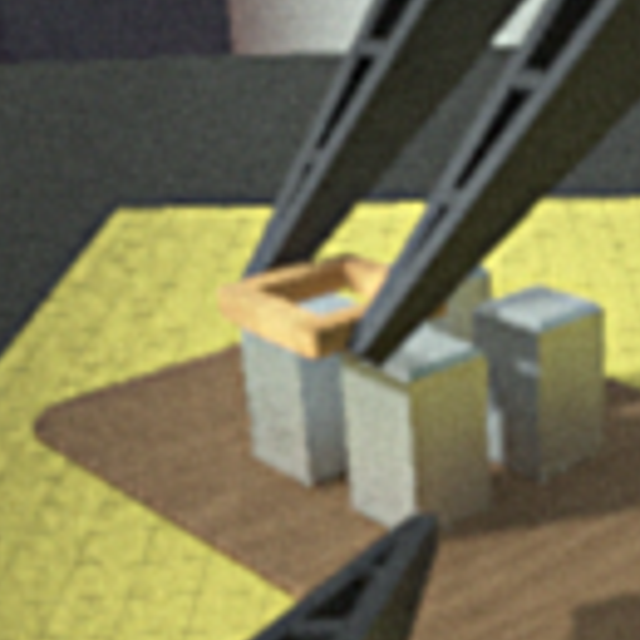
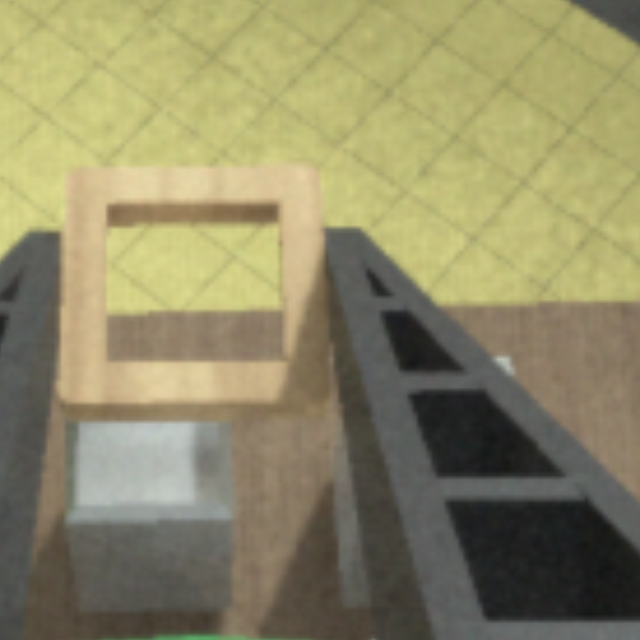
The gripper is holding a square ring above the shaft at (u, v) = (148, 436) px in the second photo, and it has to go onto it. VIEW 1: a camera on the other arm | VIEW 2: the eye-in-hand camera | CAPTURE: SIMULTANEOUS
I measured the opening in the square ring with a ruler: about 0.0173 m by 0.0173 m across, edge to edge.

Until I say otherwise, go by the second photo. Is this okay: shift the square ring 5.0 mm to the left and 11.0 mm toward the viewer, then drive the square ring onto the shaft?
Yes. It's already straight, so go ahead.
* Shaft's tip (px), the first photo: (413, 347)
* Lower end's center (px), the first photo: (335, 316)
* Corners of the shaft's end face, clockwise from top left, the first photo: (351, 347), (417, 325), (474, 346), (407, 371)
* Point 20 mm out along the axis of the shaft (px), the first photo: (406, 225)
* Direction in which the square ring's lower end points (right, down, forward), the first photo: [-0.01, 0.91, 0.42]
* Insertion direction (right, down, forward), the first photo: [-0.01, 0.91, 0.42]
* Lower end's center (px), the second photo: (194, 302)
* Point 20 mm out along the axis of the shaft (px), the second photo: (142, 348)
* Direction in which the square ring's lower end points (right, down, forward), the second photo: [0.03, 0.54, 0.84]
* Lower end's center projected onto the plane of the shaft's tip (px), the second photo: (194, 332)
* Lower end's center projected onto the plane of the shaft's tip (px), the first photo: (338, 358)

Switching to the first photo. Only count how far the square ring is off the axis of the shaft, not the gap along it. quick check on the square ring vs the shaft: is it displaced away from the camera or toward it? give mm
toward the camera, 2.9 mm

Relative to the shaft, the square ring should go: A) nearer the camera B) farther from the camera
B
